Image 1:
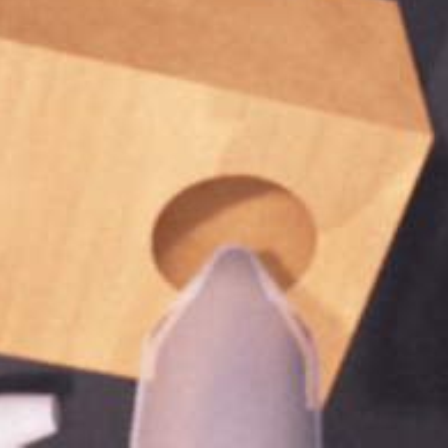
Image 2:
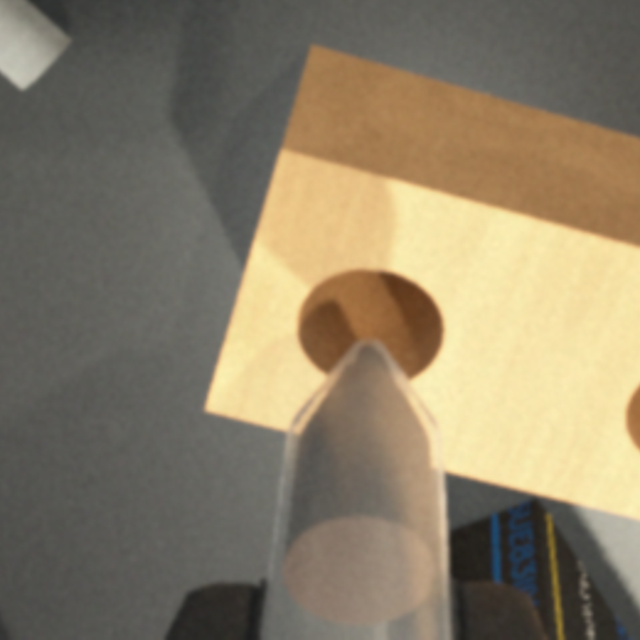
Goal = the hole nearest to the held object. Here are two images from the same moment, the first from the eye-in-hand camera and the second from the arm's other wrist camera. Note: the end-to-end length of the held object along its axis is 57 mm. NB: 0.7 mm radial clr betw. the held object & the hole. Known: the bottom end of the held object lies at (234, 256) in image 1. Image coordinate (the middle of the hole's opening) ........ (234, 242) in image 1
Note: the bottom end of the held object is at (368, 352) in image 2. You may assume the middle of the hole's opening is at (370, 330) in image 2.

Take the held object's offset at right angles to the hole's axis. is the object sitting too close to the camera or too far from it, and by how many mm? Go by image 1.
too close to the camera, 0.8 mm
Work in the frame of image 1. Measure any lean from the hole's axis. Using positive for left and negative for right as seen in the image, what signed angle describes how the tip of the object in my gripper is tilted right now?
-2.4°
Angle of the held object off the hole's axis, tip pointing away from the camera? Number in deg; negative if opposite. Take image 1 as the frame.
0.1
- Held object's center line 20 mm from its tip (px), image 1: (228, 398)
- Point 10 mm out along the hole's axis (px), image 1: (235, 306)
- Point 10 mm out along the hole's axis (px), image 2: (364, 384)
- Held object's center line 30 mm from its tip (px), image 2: (359, 554)
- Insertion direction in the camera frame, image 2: [0.02, -0.41, 0.91]
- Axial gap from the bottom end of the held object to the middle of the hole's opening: 3.3 mm
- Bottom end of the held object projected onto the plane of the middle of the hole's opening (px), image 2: (370, 335)
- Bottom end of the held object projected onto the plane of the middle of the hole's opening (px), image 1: (234, 236)
